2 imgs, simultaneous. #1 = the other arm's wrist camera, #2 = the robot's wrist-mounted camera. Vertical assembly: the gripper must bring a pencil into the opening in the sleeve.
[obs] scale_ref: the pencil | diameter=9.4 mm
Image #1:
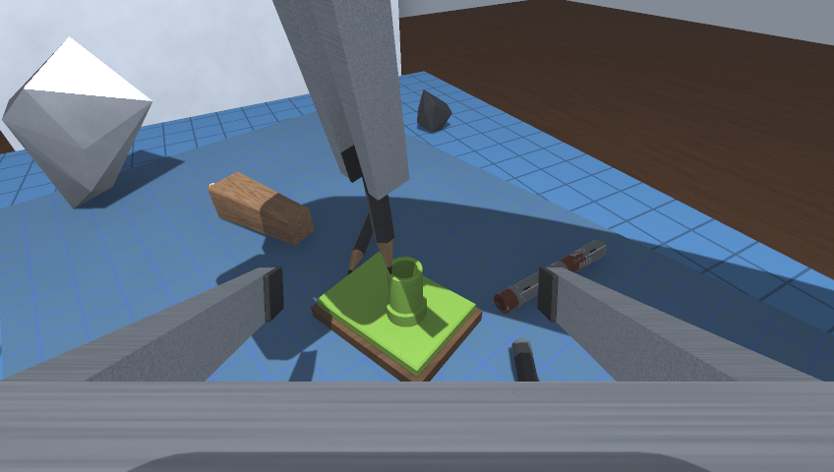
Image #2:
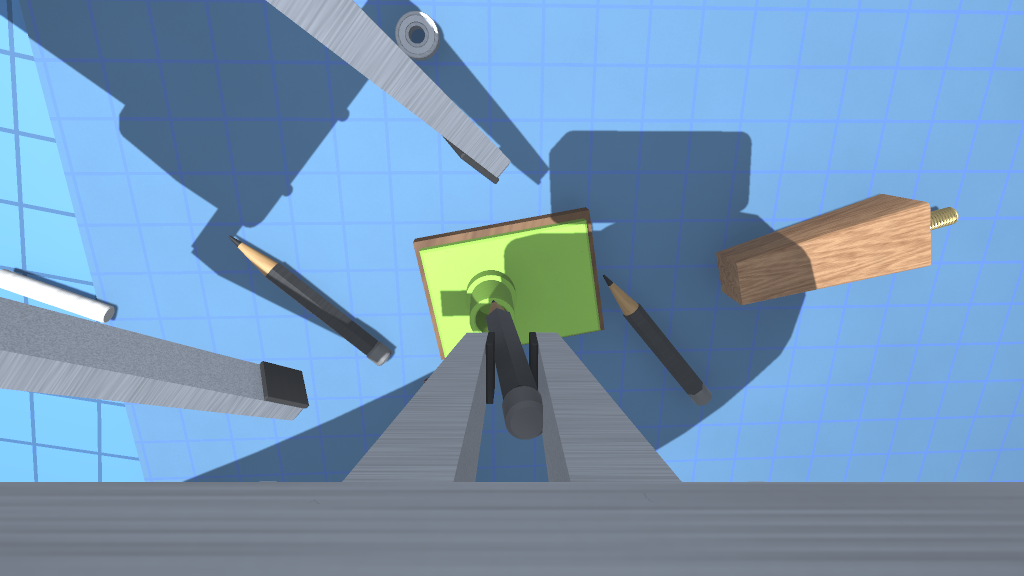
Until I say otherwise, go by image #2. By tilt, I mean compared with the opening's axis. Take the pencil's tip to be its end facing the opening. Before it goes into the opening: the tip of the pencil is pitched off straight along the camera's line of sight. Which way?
Away from the lens

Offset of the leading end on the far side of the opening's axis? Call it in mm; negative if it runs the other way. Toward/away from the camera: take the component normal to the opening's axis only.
-8

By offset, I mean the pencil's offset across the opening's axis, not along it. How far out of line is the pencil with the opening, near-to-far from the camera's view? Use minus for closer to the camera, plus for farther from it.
-8 mm

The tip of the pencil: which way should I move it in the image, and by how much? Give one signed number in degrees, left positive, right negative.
-3.7°

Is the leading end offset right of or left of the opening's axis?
right

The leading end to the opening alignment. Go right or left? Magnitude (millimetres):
left, 1 mm
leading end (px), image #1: (390, 273)
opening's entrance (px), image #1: (404, 268)
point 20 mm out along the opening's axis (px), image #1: (402, 235)
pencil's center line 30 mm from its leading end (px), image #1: (381, 221)
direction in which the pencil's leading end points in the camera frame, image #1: [0.10, 0.79, 0.60]
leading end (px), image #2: (493, 301)
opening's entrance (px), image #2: (492, 320)
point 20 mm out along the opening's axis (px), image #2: (493, 342)
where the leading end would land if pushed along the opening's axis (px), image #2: (493, 300)
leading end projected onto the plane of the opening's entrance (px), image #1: (390, 275)
